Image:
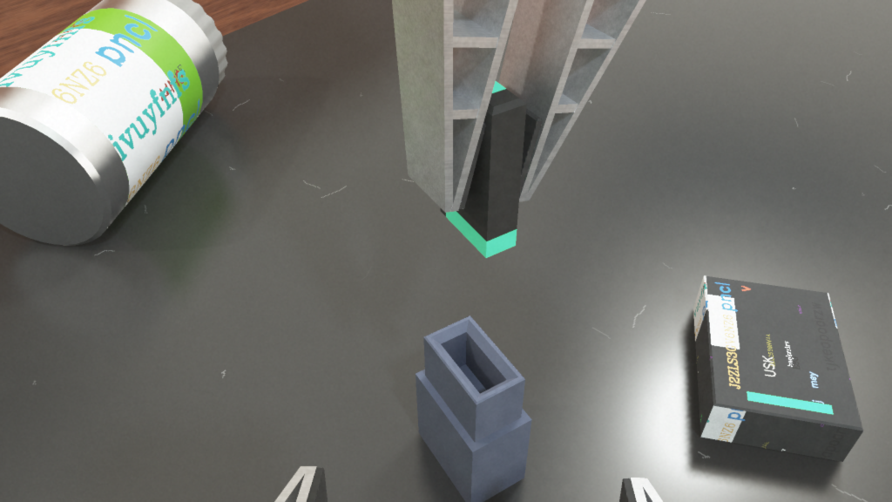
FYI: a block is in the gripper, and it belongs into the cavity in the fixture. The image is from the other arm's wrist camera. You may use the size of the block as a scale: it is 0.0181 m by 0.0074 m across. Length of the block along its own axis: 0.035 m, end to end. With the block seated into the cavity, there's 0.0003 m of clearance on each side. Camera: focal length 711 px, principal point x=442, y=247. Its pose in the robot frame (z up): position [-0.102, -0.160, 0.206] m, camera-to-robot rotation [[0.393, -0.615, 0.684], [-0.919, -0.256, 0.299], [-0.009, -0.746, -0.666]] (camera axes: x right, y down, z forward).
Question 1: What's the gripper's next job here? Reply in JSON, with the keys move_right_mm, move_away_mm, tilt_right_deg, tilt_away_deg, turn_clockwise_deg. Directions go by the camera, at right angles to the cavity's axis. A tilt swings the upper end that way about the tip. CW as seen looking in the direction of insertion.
{"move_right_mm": 0.0, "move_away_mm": 0.0, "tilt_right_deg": 0, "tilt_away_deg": 0, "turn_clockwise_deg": 0}
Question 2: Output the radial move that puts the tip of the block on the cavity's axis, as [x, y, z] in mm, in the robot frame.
[0.0, 0.0, 0.0]
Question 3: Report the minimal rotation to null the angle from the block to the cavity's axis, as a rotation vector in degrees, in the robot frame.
[0, 0, 0]
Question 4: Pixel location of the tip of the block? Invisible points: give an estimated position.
x=476, y=231
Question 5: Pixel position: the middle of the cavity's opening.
x=473, y=356
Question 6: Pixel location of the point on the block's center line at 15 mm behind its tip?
x=478, y=174
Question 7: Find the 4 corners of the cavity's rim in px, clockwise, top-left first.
x=440, y=339, x=466, y=326, x=507, y=374, x=480, y=388
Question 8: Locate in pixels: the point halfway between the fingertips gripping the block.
x=469, y=187
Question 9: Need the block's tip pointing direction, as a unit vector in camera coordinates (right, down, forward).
[0.01, 0.75, 0.67]
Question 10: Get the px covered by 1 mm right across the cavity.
3.9
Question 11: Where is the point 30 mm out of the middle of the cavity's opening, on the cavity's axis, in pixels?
x=475, y=271
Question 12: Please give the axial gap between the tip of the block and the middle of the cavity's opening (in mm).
42.0 mm
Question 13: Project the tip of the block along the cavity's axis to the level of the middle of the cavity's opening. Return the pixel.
x=472, y=356
